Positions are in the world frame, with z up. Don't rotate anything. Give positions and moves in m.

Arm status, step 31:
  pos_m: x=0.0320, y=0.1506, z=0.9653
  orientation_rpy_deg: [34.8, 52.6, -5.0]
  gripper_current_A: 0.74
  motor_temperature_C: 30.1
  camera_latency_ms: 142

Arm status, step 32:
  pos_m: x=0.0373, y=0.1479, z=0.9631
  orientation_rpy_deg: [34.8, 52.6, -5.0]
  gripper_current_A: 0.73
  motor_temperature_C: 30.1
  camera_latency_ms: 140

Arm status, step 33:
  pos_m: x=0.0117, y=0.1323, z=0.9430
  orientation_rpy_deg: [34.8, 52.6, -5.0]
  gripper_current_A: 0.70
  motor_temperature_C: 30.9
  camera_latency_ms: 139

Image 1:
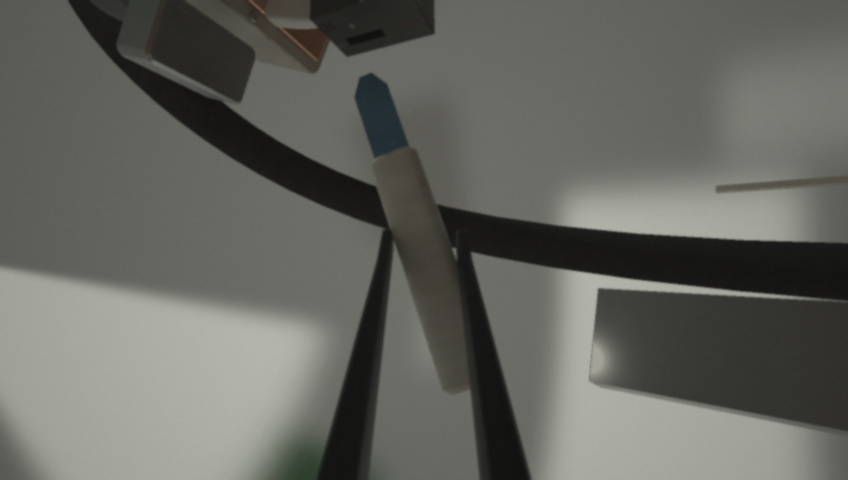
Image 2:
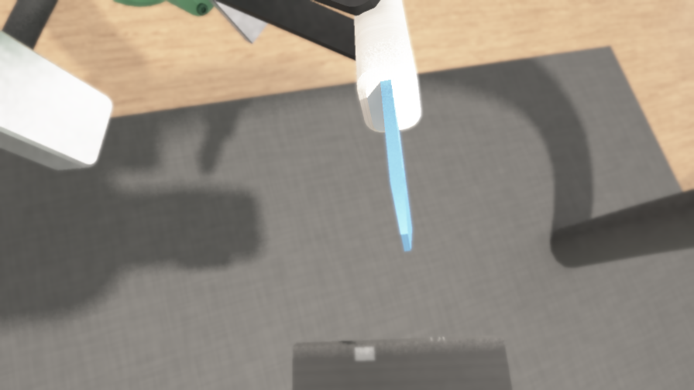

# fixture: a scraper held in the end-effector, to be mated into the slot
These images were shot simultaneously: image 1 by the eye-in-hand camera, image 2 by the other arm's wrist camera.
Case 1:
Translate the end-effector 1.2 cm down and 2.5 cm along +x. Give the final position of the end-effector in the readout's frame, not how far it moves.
x=0.0367, y=0.1323, z=0.9310
